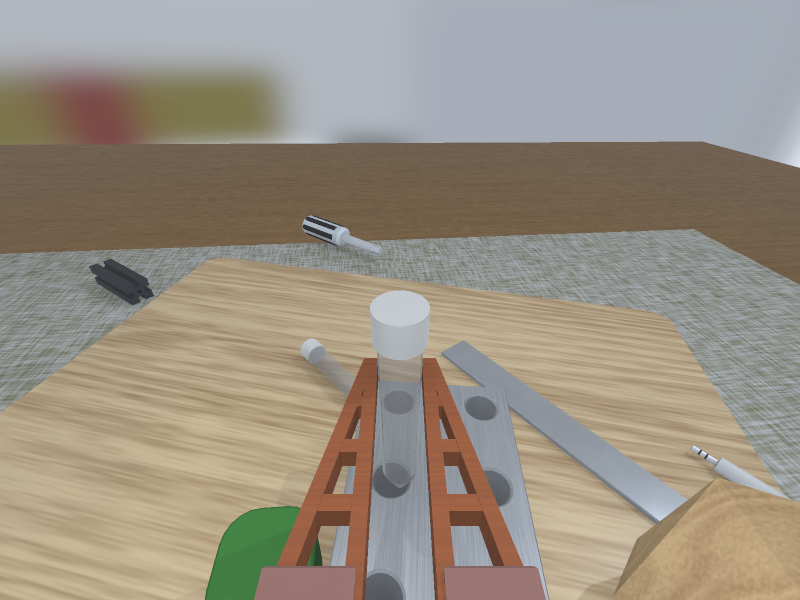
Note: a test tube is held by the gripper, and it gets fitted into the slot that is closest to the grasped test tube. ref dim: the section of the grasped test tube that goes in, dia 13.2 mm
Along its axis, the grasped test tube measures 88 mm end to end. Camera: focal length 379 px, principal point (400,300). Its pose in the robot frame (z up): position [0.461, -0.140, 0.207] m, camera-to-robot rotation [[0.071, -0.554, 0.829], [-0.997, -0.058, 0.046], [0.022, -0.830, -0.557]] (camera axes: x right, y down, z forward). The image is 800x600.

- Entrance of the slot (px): (391,478)
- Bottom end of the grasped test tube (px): (400,483)
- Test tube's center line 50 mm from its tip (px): (400,400)
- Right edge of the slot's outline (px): (409,478)
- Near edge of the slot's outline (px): (390,496)
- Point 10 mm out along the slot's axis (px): (391,463)
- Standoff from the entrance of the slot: 0.2 mm
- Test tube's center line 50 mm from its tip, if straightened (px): (403,397)
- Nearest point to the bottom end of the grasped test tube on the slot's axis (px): (391,477)
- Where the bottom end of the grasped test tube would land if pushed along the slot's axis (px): (400,484)
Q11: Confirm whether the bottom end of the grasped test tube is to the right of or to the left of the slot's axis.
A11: Right
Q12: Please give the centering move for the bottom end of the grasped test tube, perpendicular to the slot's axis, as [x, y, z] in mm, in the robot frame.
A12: [2.1, 3.7, 0.0]
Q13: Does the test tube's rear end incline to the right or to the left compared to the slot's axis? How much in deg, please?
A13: Left, 1°
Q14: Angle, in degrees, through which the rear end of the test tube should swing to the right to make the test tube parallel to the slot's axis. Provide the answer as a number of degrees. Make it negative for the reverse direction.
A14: +1
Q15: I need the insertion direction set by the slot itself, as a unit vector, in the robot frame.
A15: [0.00, 0.00, -1.00]
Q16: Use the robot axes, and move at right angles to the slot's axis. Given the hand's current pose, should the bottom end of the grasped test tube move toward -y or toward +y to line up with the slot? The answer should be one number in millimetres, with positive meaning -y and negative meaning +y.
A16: -3.7
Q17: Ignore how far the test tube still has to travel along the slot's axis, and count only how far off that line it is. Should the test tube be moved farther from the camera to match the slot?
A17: Yes
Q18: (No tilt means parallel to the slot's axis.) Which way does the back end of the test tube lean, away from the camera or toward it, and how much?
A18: Toward the camera, 2 degrees.
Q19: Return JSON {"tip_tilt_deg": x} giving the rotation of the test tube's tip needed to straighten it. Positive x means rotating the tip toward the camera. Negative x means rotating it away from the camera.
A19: {"tip_tilt_deg": 2}
